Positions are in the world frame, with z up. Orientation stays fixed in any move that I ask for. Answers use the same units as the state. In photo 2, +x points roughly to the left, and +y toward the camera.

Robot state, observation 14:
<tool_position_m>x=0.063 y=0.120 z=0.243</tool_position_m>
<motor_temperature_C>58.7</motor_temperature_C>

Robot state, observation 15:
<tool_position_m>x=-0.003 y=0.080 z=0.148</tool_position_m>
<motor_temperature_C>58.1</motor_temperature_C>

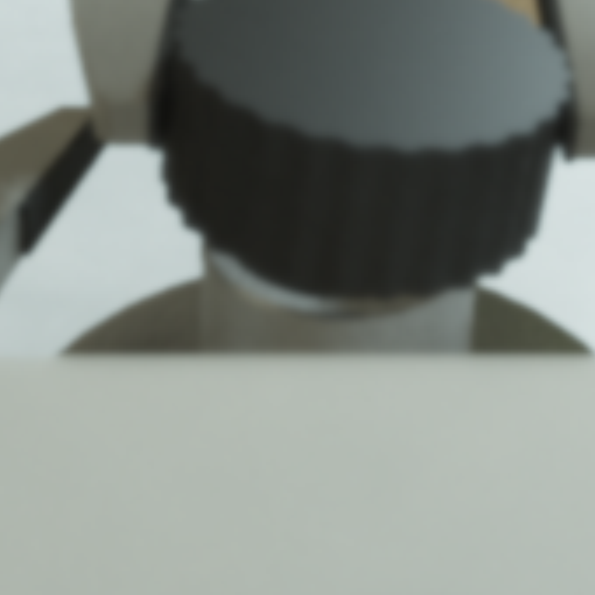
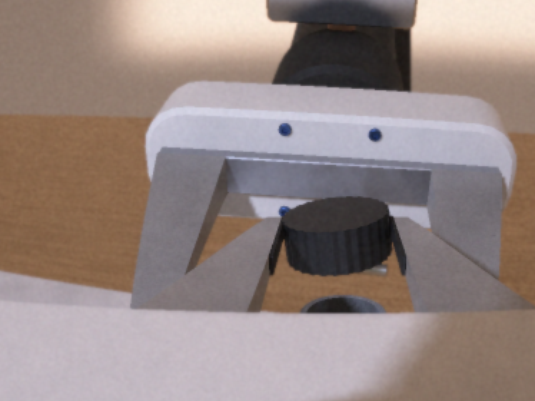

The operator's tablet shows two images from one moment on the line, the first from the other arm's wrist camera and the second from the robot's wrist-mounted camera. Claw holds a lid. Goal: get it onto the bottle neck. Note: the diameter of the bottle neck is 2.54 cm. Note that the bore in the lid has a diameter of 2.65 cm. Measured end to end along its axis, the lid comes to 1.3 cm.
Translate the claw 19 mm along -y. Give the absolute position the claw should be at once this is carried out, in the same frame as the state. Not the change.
x=-0.003 y=0.061 z=0.148
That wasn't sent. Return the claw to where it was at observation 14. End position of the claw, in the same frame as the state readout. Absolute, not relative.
x=0.063 y=0.120 z=0.243
